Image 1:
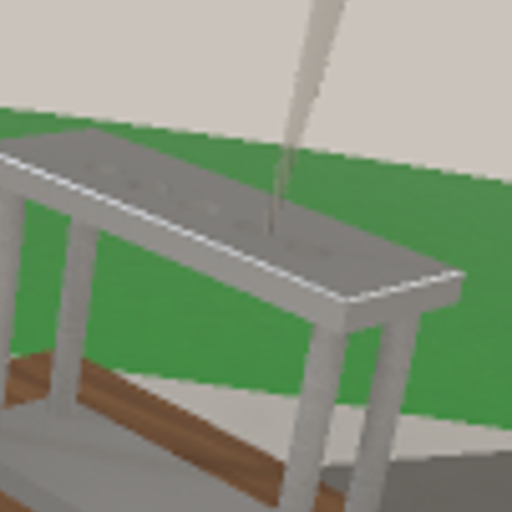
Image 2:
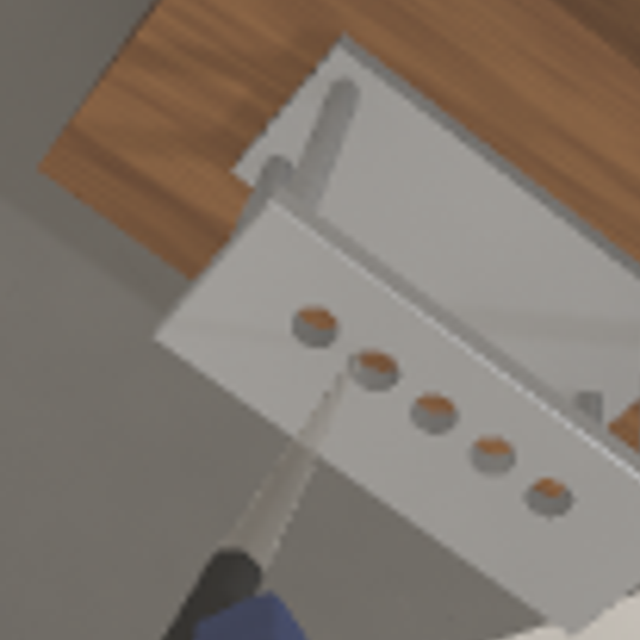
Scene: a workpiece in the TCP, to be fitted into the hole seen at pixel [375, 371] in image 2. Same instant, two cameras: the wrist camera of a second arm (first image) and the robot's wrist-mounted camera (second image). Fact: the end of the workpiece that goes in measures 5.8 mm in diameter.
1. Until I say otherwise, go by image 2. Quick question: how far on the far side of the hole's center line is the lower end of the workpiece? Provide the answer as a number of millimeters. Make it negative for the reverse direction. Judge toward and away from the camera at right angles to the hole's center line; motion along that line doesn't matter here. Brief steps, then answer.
Image 2: leading end at (360, 351), hole at (375, 371)
Image 1: leading end at (266, 234), hole at (253, 227)
Let g be the gap along the axis, d the offset away from image 2's camera, and s the offset to the right in image 2
s ≈ -2.7 mm
In image 2 it looks -2.0 mm out along the axis: 0.58 g + 0.82 d + 0.01 s = -2.0
In image 1 it looks -0.7 mm out along the axis: 0.96 g + 0.27 d + 0.06 s = -0.7
Solving: g = 0.1 mm, d = -2.5 mm
So: -2.5
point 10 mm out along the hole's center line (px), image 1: (263, 160)
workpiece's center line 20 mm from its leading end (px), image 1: (302, 102)
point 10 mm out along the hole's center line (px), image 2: (363, 413)
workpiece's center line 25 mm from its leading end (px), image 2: (304, 449)
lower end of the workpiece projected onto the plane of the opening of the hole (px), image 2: (360, 350)
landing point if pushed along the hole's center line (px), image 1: (266, 236)
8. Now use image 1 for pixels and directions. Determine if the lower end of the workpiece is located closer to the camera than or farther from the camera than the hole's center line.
closer
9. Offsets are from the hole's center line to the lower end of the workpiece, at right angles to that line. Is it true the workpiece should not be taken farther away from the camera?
No
